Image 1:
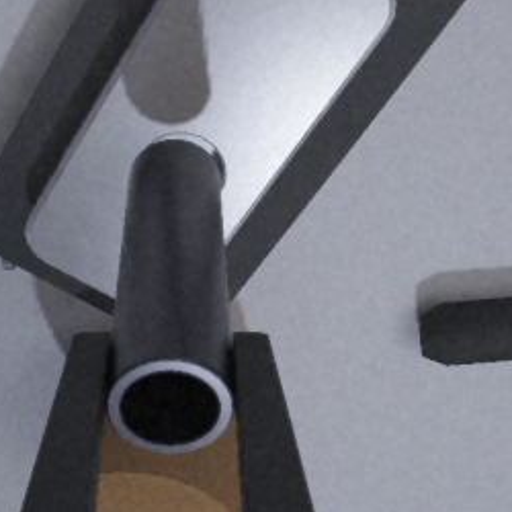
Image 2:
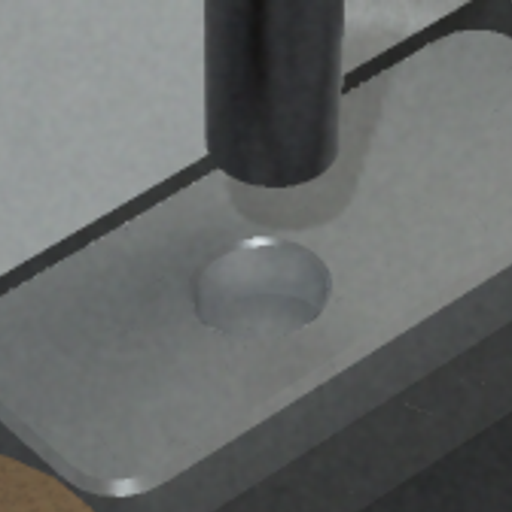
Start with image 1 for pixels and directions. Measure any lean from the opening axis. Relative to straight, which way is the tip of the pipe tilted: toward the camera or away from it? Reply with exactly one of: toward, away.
away
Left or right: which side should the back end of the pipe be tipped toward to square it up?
Left
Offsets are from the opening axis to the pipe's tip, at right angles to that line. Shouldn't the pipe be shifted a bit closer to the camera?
No
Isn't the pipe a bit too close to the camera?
Yes
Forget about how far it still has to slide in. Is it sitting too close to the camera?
Yes
